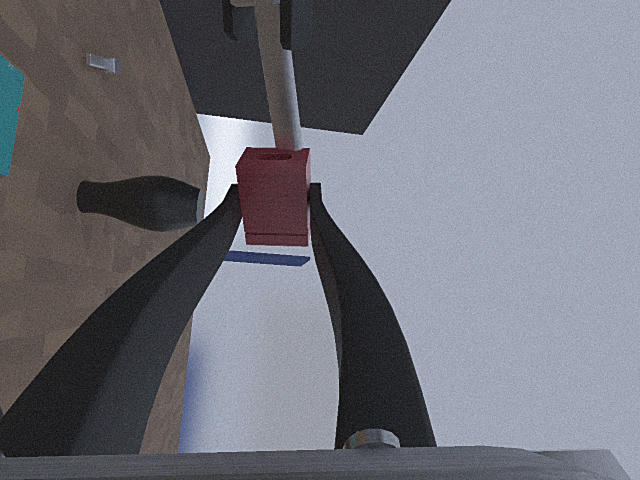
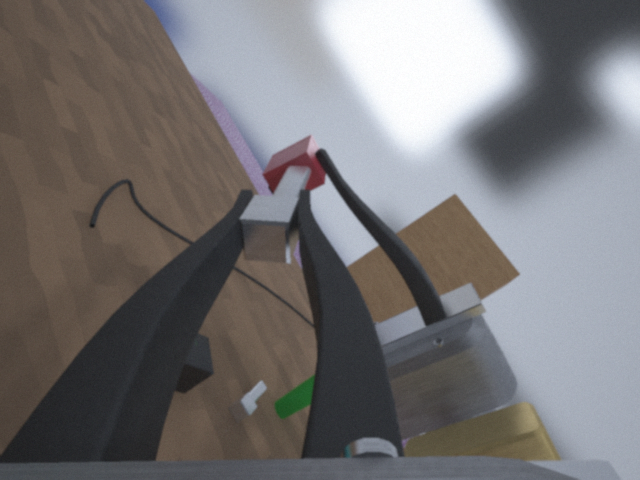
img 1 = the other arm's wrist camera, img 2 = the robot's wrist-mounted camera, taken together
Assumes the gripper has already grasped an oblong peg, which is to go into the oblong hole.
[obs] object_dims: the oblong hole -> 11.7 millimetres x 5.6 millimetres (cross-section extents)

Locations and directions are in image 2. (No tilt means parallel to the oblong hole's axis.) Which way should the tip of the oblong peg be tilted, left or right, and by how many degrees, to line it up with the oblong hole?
Left, 3 degrees

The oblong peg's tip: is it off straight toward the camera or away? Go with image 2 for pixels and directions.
Toward, by 3°.

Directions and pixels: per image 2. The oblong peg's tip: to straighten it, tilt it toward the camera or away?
Away, by 3°.

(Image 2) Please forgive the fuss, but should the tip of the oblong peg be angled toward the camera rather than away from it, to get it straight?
No

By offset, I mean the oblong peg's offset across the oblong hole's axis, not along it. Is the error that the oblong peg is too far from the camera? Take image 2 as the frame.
No

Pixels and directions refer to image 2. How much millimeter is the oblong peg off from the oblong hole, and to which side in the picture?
1 mm to the right

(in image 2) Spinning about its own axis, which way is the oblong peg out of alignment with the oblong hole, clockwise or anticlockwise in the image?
It's out clockwise.

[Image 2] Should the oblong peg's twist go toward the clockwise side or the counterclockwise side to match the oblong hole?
counterclockwise

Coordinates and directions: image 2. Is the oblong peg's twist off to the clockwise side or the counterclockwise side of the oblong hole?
clockwise
